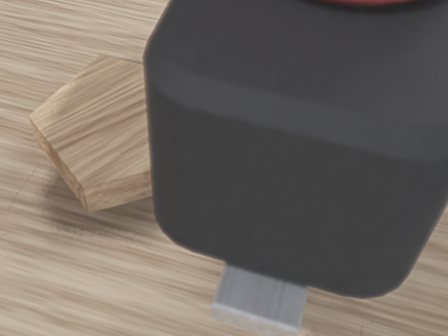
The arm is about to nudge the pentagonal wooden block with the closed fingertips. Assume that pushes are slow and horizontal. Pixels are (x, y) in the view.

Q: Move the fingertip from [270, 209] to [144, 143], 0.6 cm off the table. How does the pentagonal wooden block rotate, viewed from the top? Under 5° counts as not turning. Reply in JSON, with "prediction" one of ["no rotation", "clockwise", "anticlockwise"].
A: {"prediction": "no rotation"}
